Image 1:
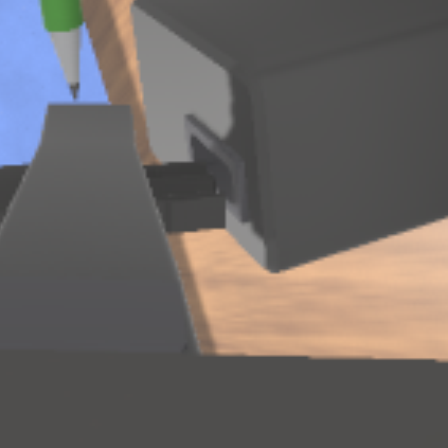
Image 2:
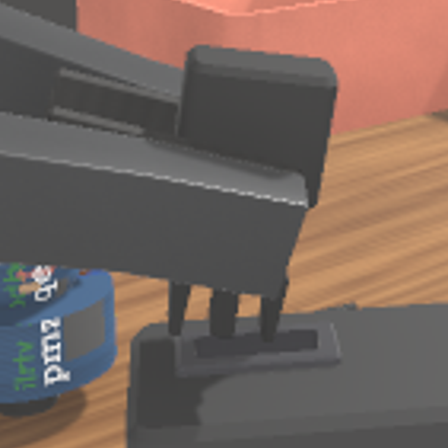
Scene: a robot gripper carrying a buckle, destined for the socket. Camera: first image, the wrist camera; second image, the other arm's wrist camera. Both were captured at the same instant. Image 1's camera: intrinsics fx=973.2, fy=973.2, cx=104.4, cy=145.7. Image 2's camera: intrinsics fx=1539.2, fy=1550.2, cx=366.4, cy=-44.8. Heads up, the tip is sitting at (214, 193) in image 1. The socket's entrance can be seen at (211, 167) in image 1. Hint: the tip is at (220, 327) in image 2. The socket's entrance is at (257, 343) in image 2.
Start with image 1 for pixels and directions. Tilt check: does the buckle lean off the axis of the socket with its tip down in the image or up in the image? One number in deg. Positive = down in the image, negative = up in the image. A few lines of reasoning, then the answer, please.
Tip at (214, 193)
10 mm back along its center line: (156, 198)
If it were straight, that would be at (160, 209)
The difference has a component of 11.9 px up in the image
At about 5.99 px/mm, that's 11.9 / 5.99 = 2.0 mm
Its back end leans asin(2.0 / 10) = 12° that way, so its tip points down in the image
So: 12
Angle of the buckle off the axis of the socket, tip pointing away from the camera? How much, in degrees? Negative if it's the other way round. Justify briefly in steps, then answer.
Tip at (214, 193)
10 mm back along its center line: (156, 198)
If it were straight, that would be at (160, 209)
The difference has a component of 1.4 px away from the camera
At about 1.56 px/mm, that's 1.4 / 1.56 = 0.9 mm
Its back end leans asin(0.9 / 10) = 5° that way, so its tip points toward the camera
So: -5
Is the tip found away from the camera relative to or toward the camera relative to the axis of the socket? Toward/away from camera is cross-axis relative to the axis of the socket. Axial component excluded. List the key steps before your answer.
Image 1: tip at (214, 193), socket at (211, 167)
Image 2: tip at (220, 327), socket at (257, 343)
Let g be the gap along the axis, d the offset away from image 1's camera, and s the offset downward in image 1
s ≈ 4.3 mm
In image 1 it looks 0.6 mm out along the axis: 0.95 g + 0.32 d = 0.6
In image 2 it looks -5.1 mm across the axis (right is positive): 0.85 d - 0.53 s = -5.1
Solving: g = 1.7 mm, d = -3.3 mm
So: toward
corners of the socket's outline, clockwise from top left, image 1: (189, 131), (230, 169), (234, 207), (193, 166)
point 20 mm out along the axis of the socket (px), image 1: (102, 199)
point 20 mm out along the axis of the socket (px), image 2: (252, 204)
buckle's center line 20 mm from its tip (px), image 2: (241, 197)
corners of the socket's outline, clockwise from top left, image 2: (193, 337), (317, 328), (321, 349), (194, 359)
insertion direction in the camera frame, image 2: [0.02, 0.99, 0.17]
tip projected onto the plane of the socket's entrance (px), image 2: (220, 339)
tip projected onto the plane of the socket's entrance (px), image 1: (224, 190)
